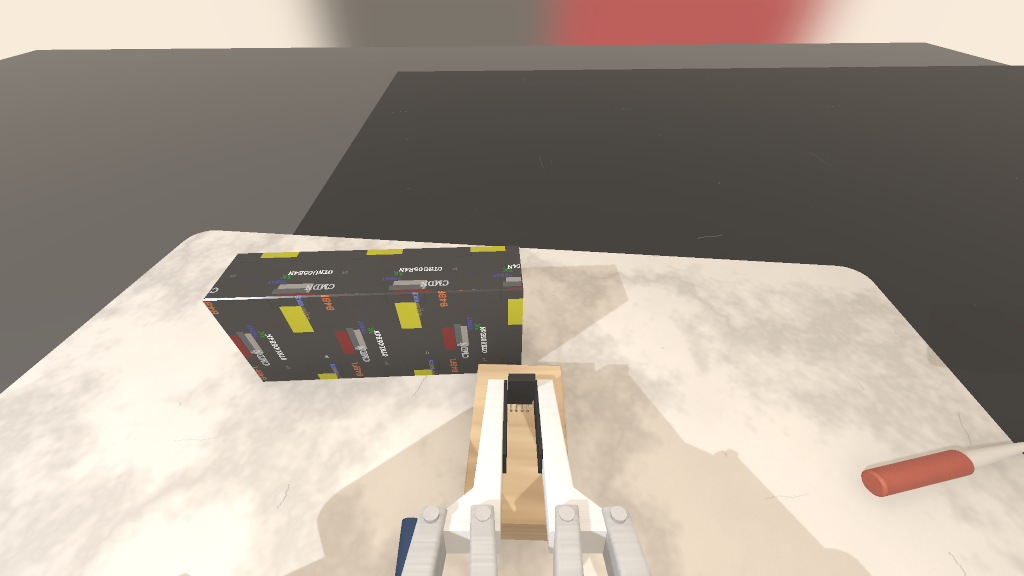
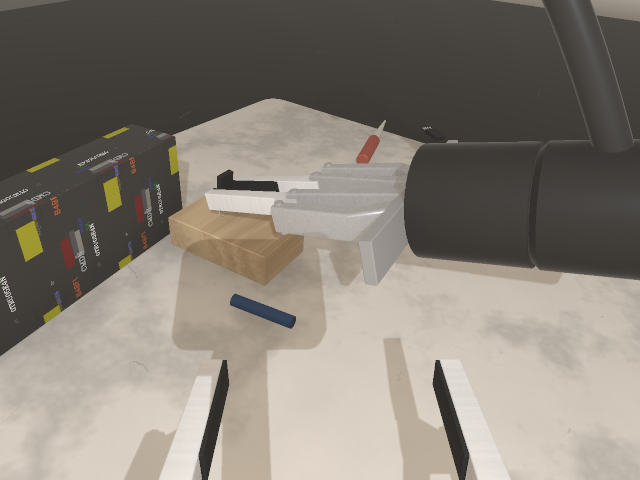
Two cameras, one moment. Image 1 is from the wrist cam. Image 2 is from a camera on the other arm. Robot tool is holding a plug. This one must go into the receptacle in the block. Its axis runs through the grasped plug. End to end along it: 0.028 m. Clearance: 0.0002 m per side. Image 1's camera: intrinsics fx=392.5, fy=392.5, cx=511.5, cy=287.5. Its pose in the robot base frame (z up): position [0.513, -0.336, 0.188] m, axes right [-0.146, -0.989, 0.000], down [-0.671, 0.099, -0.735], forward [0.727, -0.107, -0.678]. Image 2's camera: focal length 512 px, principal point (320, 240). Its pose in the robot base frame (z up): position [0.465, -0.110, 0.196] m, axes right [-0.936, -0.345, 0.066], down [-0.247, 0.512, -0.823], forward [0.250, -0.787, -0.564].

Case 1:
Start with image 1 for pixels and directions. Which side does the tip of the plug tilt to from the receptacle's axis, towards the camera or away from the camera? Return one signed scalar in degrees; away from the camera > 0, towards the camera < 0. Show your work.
If it were straight, the plug would be seen about 30° from end-on
It's seen about 26° from end-on
Its tail end leans 30 - 26 = 4° towards the camera, so its tip points away from the camera
So: 4

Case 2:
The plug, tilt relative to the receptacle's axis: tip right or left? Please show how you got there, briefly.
Tip at (519, 408)
20 mm back along its center line: (521, 386)
If it were straight, that would be at (519, 383)
The difference has a component of 1.3 px right
At about 2.33 px/mm, that's 1.3 / 2.33 = 0.6 mm
Its tail end leans asin(0.6 / 20) = 2° that way, so its tip points left
So: Left
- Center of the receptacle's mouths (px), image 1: (519, 410)
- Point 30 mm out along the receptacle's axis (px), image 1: (520, 372)
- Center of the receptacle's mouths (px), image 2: (223, 215)
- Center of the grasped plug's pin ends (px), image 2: (223, 212)
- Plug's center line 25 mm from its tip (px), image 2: (225, 178)
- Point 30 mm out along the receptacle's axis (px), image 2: (221, 173)
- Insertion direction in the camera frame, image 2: [-0.07, 0.82, 0.56]
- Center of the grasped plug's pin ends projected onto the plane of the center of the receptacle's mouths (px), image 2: (223, 215)
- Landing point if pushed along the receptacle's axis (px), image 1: (519, 410)

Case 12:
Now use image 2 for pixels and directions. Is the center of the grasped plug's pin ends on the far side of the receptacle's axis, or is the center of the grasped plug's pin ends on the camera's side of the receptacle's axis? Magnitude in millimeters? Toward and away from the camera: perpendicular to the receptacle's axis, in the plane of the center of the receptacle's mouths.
0.0 mm

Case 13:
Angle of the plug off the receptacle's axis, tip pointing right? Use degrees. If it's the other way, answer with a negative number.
-5

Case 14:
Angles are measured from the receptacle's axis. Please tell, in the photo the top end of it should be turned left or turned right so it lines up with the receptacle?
left
